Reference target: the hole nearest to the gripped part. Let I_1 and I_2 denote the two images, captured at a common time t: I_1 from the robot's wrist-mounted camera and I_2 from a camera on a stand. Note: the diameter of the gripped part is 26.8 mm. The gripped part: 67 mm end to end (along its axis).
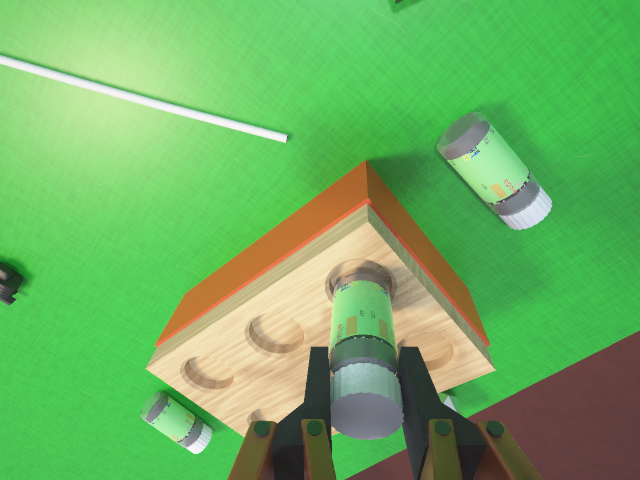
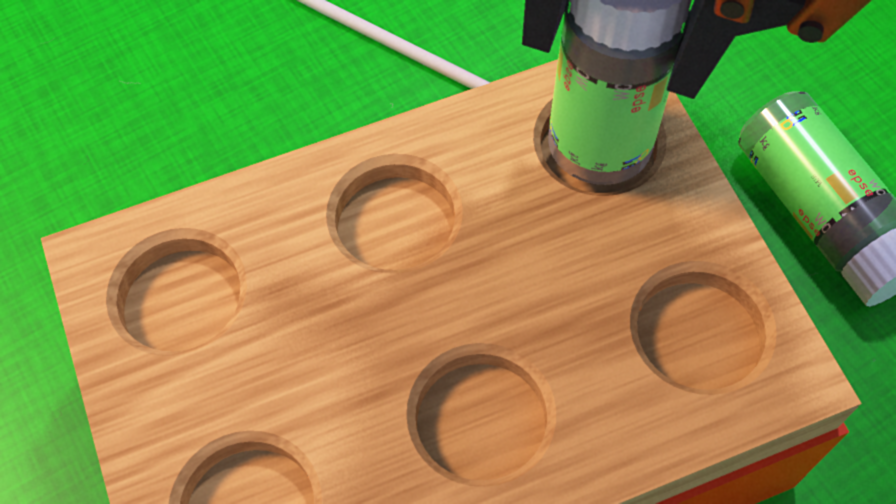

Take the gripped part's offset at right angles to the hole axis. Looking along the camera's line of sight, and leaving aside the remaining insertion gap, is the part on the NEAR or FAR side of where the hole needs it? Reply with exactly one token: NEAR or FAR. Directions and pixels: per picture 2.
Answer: NEAR
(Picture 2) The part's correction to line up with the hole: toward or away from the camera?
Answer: Away
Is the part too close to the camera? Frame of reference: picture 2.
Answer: Yes.
